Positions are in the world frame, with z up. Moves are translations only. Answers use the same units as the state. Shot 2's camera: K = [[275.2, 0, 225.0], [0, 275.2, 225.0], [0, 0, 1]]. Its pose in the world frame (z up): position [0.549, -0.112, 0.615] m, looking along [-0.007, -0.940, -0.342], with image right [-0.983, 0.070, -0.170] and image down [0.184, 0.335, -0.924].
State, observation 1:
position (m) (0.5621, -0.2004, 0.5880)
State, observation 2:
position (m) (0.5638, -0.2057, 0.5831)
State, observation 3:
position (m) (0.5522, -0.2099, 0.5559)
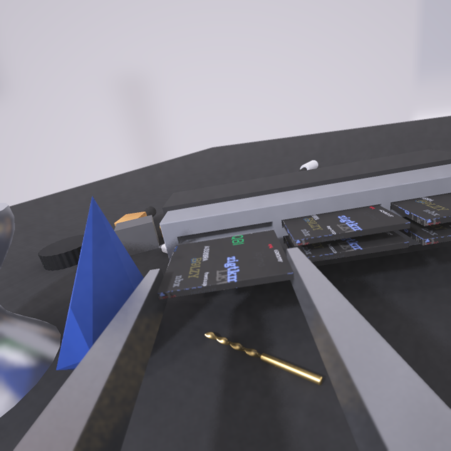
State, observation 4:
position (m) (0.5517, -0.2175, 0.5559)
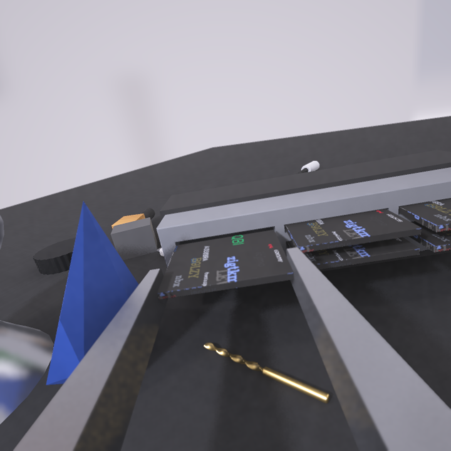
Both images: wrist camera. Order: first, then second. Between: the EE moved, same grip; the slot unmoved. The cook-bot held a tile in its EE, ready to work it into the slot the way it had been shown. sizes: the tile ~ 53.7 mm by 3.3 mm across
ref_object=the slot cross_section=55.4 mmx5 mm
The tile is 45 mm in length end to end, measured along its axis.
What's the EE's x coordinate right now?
0.5517 m

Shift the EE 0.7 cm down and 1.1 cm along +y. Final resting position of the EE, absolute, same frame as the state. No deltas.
(0.5517, -0.2065, 0.5489)

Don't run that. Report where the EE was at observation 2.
(0.5638, -0.2057, 0.5831)

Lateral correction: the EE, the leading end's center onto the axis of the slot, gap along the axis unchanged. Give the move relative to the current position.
(-0.0001, 0.0000, 0.0004)
